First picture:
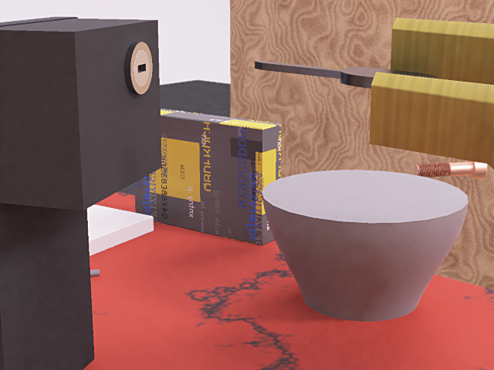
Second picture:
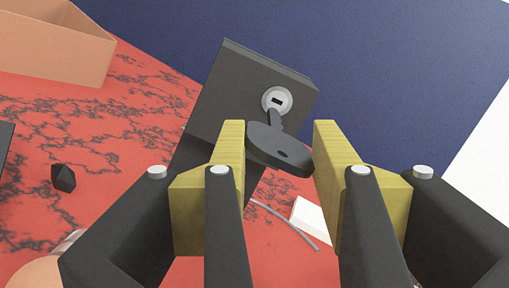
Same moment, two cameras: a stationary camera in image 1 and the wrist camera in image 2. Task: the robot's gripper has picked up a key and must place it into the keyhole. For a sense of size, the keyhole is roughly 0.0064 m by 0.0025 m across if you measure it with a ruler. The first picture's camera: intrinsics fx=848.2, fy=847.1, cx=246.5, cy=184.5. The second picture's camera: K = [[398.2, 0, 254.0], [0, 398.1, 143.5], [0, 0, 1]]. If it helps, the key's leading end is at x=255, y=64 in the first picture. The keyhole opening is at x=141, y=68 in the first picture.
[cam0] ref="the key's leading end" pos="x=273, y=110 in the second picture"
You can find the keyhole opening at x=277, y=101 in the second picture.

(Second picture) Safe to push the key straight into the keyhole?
Not yet. Tilt the key's back end 4 degrees toward the top of the picture, pivoting on its tip. Move the key 5 mm to the right and 6 mm toward the bottom of the picture. Then slide it straight in.
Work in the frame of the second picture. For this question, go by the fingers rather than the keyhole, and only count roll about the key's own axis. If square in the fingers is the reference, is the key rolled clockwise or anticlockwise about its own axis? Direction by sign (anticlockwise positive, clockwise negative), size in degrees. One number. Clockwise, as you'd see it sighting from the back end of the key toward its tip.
-27
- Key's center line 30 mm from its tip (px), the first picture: x=352, y=75
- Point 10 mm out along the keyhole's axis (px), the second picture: x=278, y=106
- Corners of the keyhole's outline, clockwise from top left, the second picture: x=272, y=97, x=283, y=101, x=281, y=105, x=270, y=101
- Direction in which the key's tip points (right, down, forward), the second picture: [0.00, -0.40, 0.92]
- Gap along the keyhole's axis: 41 mm
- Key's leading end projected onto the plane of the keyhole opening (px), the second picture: x=267, y=90
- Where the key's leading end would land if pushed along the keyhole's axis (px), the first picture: x=131, y=60
